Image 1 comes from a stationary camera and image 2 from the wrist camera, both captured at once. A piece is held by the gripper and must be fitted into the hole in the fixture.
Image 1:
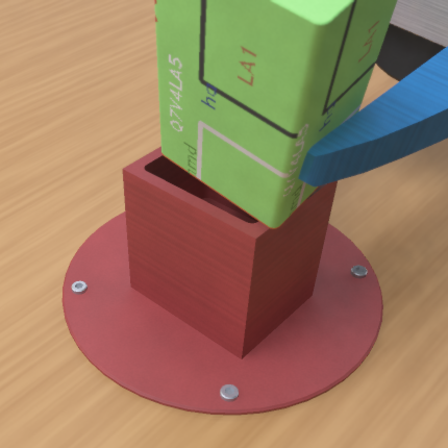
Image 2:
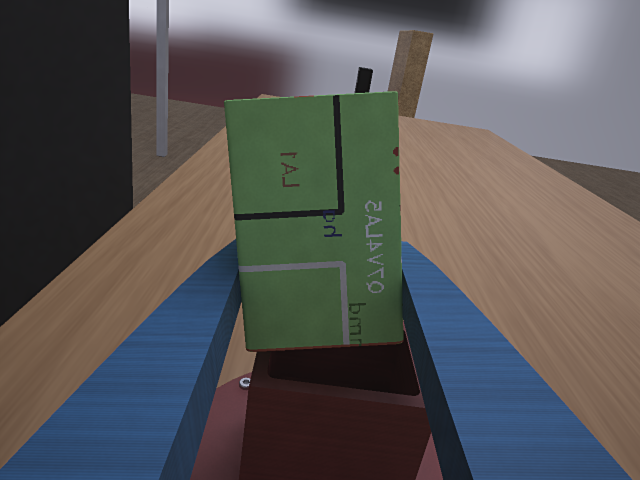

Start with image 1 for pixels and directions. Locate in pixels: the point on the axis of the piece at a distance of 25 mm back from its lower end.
(257, 102)
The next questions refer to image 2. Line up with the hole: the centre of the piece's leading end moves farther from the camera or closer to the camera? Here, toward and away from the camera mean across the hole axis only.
Farther
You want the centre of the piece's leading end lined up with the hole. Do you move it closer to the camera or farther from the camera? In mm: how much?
1.2 mm farther
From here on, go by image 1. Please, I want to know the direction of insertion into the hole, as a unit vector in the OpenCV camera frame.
[0.03, 0.70, 0.72]
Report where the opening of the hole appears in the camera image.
(228, 171)
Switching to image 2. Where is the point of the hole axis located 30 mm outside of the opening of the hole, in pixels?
(357, 278)
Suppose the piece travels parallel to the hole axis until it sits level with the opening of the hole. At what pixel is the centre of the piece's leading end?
(320, 347)
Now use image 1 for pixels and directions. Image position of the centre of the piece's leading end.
(249, 157)
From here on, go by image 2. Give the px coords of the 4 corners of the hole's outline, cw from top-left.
(278, 310), (404, 327), (421, 397), (265, 377)
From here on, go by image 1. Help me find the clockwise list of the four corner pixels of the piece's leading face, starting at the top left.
(158, 152), (228, 91), (343, 161), (274, 232)
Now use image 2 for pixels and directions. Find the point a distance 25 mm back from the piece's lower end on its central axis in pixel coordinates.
(320, 257)
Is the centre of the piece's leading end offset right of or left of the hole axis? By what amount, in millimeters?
8.2 mm left
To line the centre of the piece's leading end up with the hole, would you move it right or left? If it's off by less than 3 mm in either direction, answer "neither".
Right
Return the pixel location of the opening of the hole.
(342, 349)
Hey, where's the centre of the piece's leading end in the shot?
(324, 326)
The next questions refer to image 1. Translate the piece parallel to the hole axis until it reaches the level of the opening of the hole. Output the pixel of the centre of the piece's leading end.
(247, 180)
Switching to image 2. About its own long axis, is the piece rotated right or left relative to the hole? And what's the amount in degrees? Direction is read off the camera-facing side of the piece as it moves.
1° right
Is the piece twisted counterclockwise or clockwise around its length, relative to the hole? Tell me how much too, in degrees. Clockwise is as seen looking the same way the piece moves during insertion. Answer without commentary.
1° counterclockwise
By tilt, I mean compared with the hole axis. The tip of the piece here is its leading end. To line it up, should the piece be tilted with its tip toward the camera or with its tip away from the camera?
Tilt it 12° with its tip away from the camera.
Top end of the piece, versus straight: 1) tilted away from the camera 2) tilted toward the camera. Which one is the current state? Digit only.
1
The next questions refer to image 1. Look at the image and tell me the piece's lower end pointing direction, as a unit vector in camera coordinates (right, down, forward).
[0.05, 0.44, 0.89]
